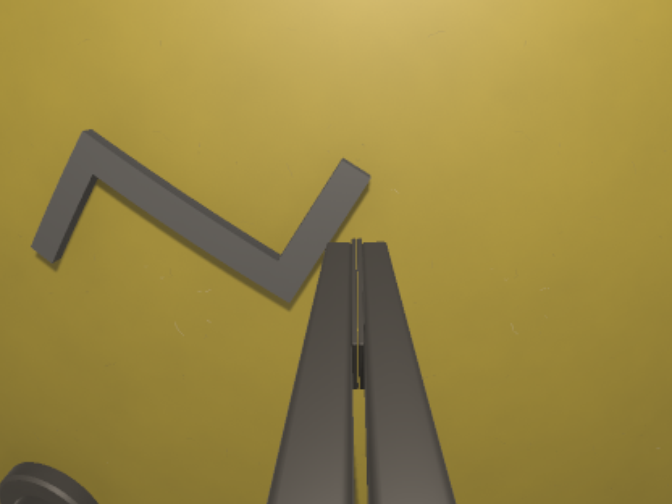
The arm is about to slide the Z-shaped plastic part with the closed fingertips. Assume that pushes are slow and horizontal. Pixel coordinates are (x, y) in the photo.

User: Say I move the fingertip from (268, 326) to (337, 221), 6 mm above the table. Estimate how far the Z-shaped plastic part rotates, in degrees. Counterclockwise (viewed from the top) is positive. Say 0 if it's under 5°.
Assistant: 27

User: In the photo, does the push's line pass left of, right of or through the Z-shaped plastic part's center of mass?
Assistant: Right of it

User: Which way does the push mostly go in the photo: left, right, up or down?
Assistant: up
